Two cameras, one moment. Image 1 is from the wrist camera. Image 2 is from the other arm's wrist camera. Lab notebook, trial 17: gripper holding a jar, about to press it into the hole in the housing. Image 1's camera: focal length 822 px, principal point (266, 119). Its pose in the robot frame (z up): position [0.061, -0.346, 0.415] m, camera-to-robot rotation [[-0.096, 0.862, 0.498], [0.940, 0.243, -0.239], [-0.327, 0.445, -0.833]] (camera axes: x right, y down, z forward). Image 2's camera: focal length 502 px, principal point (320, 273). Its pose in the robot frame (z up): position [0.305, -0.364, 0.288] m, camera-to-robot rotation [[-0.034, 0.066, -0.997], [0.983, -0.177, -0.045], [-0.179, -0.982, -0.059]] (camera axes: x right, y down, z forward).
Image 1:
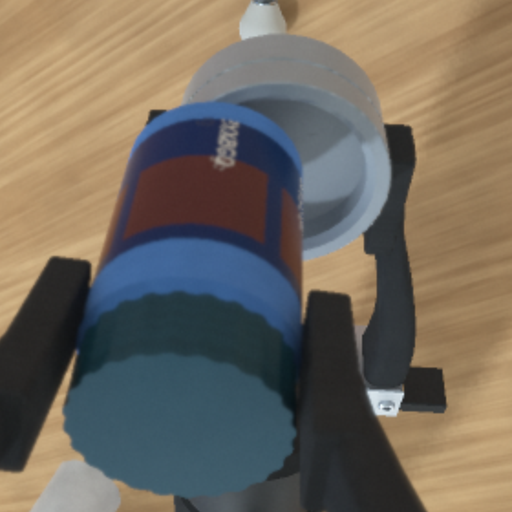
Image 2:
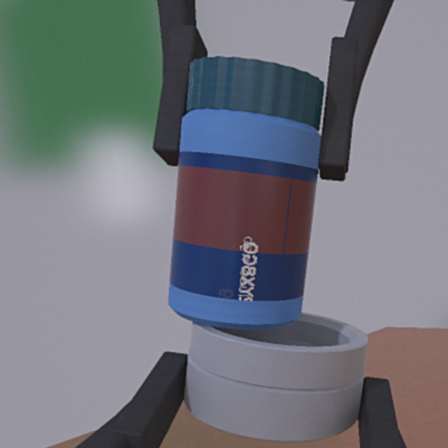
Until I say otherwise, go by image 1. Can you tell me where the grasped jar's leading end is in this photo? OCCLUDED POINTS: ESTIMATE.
(216, 169)

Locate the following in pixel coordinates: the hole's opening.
(279, 179)

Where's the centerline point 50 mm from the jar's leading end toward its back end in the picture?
(190, 348)

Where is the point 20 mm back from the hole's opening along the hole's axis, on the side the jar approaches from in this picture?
(277, 237)

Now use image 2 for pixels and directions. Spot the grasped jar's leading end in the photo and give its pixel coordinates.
(235, 313)

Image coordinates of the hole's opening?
(282, 325)

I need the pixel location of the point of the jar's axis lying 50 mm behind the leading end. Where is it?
(252, 137)

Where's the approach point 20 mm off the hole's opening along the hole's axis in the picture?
(290, 256)

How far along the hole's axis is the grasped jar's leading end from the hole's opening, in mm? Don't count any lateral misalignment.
1 mm

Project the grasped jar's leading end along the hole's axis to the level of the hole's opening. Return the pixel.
(235, 317)

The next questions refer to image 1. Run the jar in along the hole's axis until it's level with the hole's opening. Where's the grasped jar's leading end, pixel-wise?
(217, 165)

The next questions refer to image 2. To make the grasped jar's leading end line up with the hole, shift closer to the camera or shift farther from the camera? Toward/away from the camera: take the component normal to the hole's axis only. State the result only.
Closer

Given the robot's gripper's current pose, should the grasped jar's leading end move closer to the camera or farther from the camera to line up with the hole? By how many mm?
Closer, 4 mm

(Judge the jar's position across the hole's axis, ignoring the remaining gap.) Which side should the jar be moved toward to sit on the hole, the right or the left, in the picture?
right

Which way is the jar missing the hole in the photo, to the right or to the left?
It's missing it to the left.

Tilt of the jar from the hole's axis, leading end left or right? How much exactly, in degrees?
Right, 0.7°

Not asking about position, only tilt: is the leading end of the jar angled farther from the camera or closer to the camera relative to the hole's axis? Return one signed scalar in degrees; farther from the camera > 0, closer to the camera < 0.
2.2

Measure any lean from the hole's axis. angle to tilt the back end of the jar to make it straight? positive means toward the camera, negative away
-2.2°
